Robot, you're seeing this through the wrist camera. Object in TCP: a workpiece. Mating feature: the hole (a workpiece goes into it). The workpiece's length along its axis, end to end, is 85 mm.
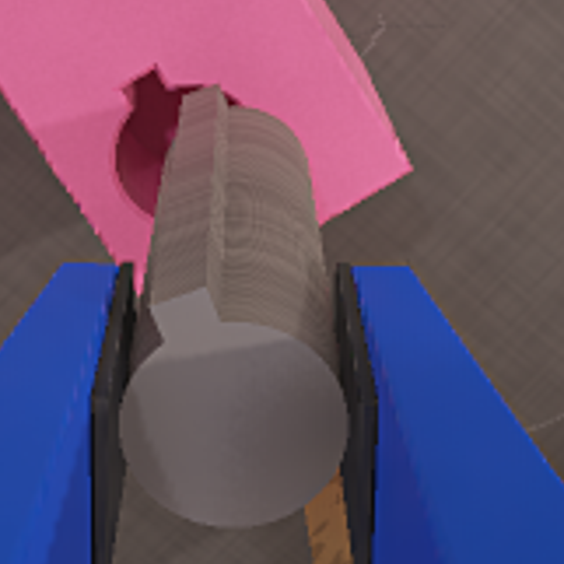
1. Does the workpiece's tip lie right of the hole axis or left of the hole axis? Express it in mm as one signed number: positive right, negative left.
6.1

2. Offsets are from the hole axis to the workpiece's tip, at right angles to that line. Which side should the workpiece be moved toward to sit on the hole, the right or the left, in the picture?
left

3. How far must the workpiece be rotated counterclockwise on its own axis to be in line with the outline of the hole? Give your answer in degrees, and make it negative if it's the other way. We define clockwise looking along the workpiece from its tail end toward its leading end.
10.0

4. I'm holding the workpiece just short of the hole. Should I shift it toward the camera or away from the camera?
I should shift it toward the camera.

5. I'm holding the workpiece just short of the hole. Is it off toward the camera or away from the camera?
It's off away from the camera.

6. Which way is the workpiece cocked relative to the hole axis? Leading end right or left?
right

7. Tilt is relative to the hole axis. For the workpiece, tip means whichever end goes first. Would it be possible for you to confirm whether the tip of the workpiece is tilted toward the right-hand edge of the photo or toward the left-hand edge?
It is tilted toward the right-hand edge.

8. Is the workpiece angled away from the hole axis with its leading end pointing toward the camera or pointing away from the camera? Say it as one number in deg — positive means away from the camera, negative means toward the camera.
4.1
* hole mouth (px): [188, 159]
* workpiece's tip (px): [236, 176]
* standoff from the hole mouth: 3.5 mm
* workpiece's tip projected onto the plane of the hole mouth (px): [235, 168]
